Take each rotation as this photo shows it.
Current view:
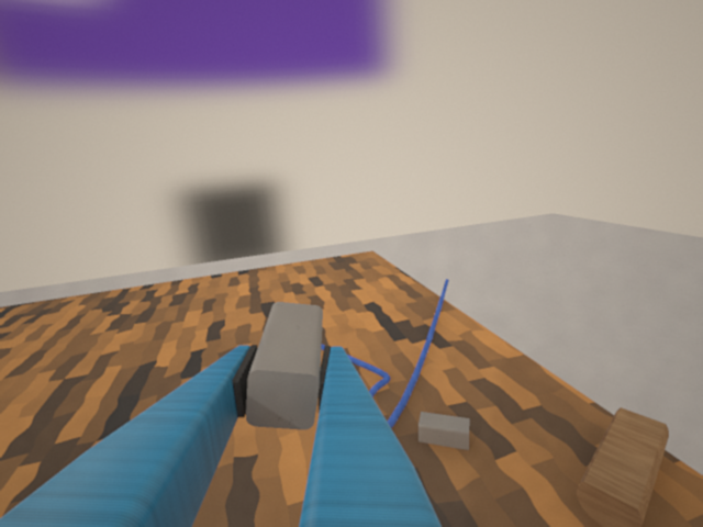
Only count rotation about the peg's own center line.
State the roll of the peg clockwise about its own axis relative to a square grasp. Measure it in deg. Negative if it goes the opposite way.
9

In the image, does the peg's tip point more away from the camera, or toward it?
Away
